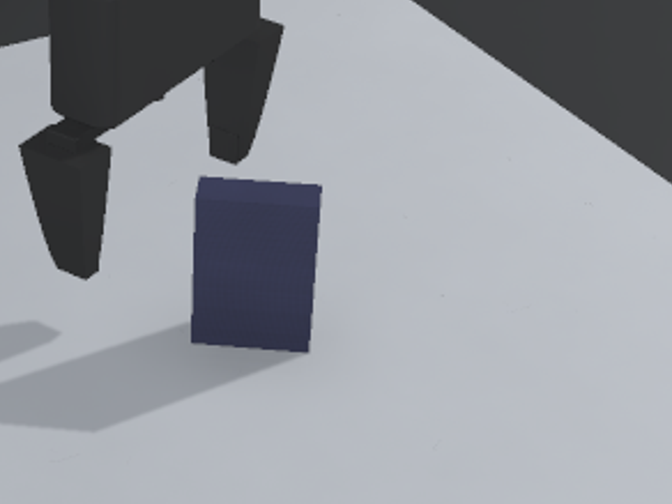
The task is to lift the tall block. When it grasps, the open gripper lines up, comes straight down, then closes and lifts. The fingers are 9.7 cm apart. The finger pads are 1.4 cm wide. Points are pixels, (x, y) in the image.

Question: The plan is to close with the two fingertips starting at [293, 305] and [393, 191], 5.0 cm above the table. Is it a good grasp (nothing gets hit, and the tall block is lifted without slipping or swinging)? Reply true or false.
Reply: false
